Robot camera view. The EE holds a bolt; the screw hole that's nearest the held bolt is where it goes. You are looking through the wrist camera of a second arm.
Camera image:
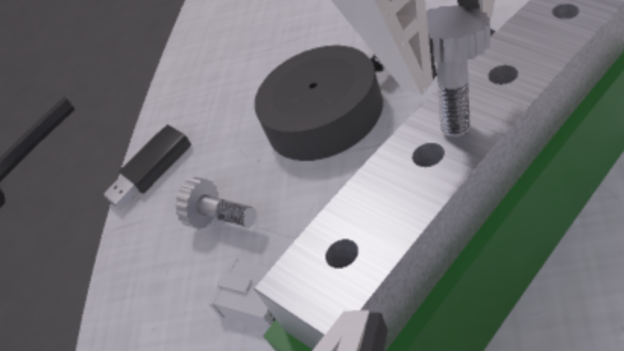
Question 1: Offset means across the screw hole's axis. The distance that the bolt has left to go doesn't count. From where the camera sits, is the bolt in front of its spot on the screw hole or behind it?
behind

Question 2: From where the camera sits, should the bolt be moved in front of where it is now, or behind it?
in front

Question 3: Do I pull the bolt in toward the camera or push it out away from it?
Pull it in toward the camera, 6.0 mm.

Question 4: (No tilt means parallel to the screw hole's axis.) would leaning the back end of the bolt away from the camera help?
no

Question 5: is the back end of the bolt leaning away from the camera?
yes

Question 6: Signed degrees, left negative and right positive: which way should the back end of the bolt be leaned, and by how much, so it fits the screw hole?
-8°

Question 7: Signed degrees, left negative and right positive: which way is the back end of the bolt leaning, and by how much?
+8°

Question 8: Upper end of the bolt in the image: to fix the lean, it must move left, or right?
left

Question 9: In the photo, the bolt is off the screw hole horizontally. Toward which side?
The right side

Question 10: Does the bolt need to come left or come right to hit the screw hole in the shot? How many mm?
Left, 8.5 mm

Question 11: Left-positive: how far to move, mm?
8.5 mm
